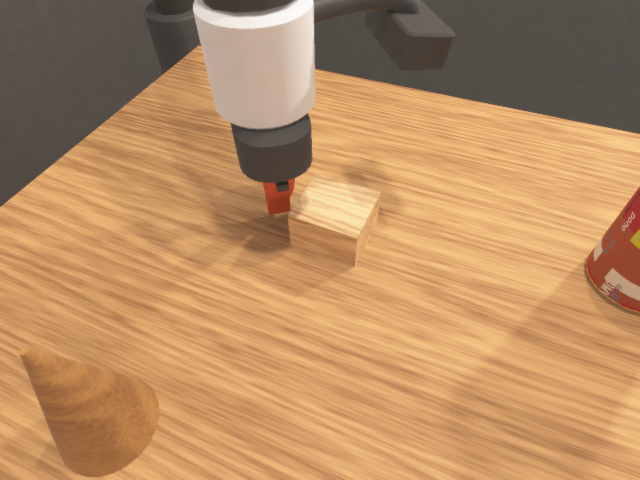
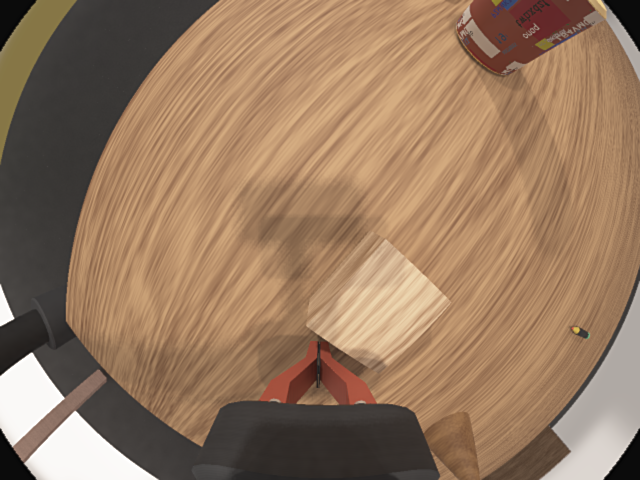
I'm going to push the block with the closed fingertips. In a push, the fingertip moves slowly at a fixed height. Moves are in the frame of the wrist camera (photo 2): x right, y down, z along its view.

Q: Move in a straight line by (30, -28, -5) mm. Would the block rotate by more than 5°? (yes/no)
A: yes

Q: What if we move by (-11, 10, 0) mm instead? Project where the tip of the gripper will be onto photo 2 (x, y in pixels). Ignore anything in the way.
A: (302, 365)
